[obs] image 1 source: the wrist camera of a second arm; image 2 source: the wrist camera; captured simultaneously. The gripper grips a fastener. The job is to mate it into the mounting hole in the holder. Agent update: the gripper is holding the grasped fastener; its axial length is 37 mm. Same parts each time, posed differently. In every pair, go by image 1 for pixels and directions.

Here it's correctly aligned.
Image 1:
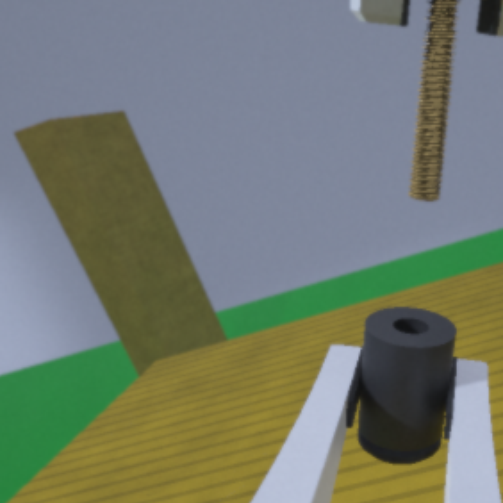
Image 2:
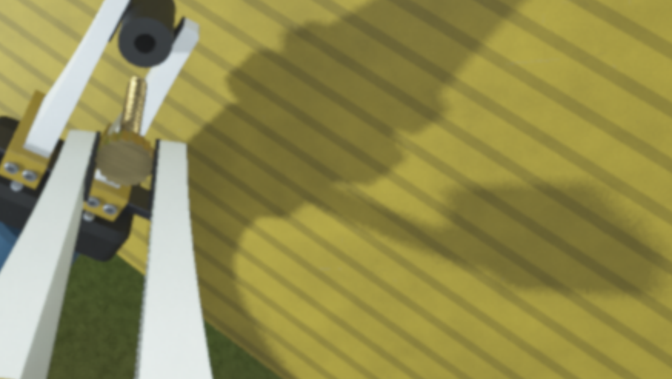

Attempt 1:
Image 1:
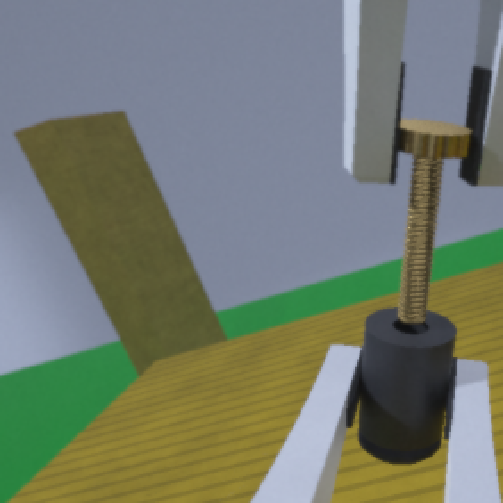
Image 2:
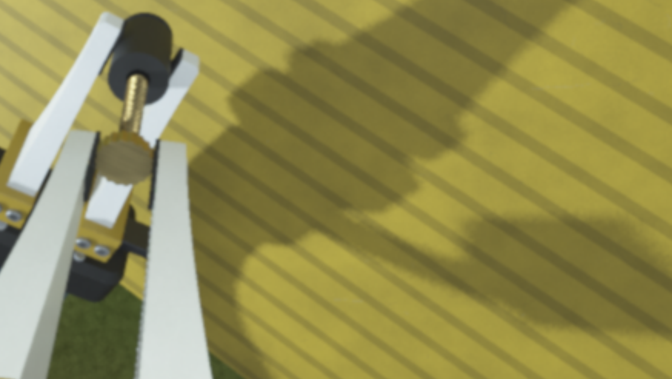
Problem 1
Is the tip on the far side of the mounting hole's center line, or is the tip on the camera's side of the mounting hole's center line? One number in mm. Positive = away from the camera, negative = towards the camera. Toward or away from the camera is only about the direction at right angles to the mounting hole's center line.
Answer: 0.0
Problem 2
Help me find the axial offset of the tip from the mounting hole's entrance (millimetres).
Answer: 1.8 mm

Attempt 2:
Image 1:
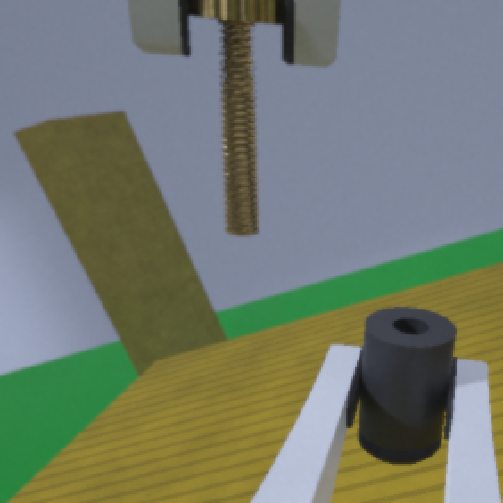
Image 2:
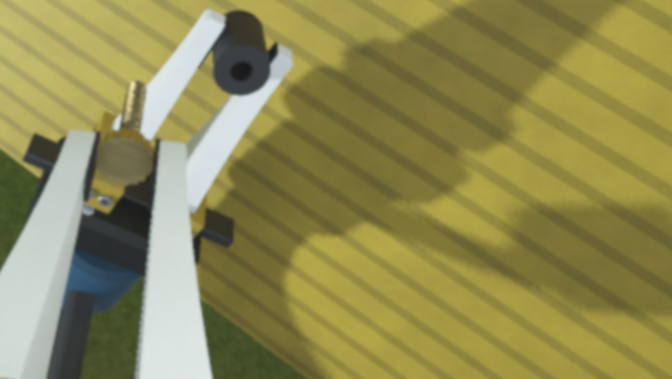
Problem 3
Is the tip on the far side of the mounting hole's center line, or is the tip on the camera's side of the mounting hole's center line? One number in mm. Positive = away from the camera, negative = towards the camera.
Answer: -5.4
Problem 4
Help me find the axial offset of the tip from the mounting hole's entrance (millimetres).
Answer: 19.2 mm

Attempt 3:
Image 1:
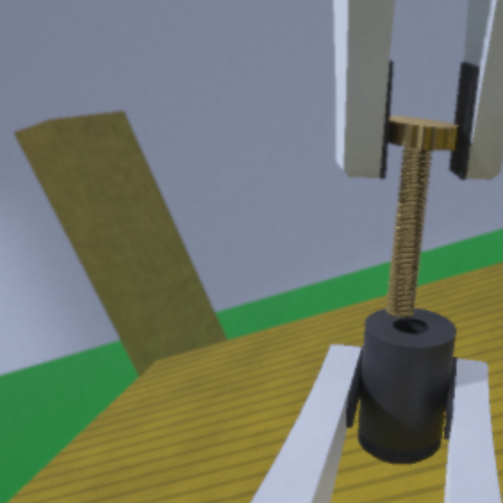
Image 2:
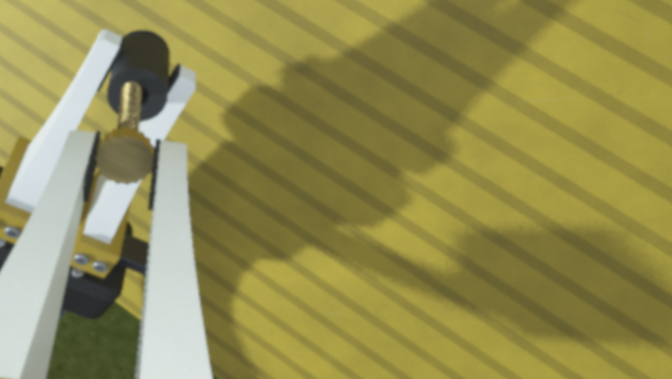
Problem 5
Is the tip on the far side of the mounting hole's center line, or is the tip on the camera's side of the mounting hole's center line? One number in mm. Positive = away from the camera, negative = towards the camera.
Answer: 2.1
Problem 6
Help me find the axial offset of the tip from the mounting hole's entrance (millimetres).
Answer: 1.8 mm

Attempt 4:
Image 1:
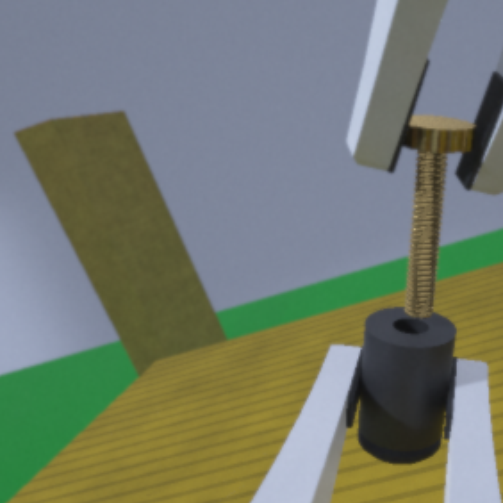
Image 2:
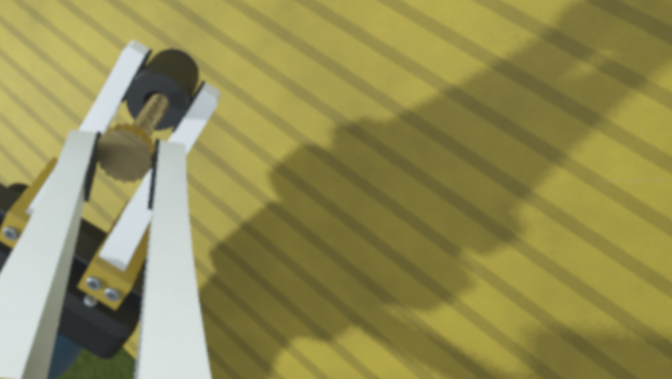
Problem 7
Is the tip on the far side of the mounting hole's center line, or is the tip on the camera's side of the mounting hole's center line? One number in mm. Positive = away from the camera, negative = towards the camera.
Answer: 1.6
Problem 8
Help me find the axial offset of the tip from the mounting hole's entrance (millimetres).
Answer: 2.4 mm
